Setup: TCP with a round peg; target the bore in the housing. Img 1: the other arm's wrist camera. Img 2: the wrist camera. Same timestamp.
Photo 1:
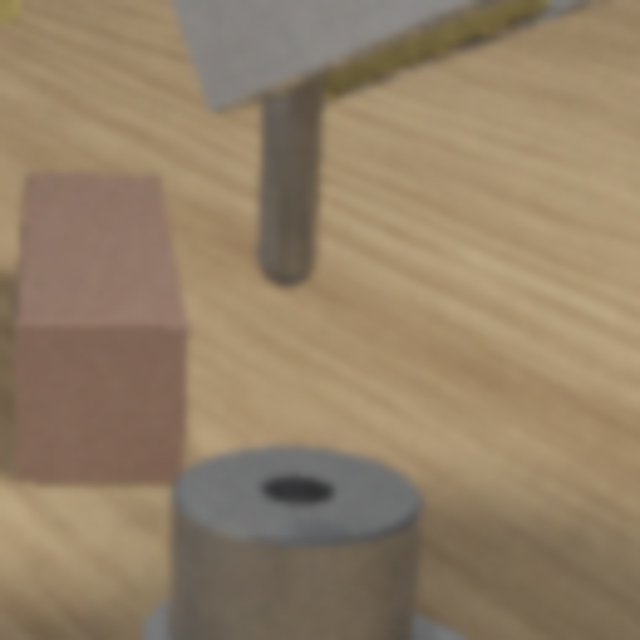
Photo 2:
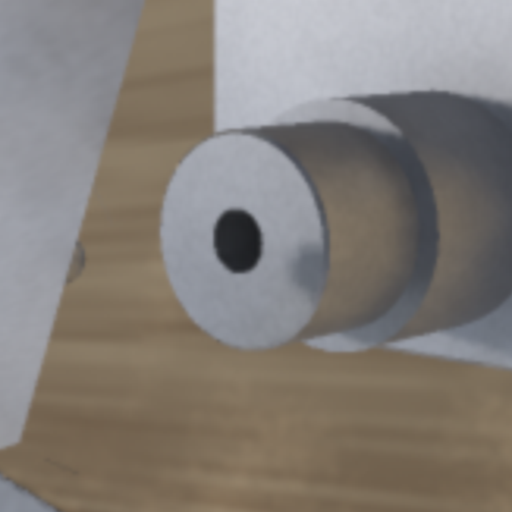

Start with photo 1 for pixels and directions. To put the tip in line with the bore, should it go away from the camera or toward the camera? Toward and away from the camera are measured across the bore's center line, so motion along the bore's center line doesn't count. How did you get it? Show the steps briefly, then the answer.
Photo 1: tip at x=285, y=286, bore at x=297, y=490
Photo 2: tip at x=78, y=255, bore at x=237, y=241
Let g be the gap along the axis, d the offset away from photo 1's camera, and s the offset to the right in photo 1
s ≈ -1.7 mm
In photo 1 it looks 15.2 mm out along the axis: 0.92 g + 0.38 d = 15.2
In photo 2 it looks -0.9 mm across the axis (down is positive): -0.6 d - 0.8 s = -0.9
Solving: g = 15.0 mm, d = 3.8 mm
Answer: Toward
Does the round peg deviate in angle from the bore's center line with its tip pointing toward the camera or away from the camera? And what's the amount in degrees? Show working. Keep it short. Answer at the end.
If it were straight, the round peg would be seen about 73° from end-on
It's seen about 74° from end-on
Its back end leans 74 - 73 = 1° away from the camera, so its tip points toward the camera
Answer: Toward, 1°
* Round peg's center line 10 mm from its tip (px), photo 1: x=291, y=153
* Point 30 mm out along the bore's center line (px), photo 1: x=317, y=94
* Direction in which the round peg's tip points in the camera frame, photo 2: [0.78, -0.13, 0.62]
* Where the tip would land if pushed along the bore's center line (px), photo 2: x=202, y=236
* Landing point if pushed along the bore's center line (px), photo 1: x=277, y=470
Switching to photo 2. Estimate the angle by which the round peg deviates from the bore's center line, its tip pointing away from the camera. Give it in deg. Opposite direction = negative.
0
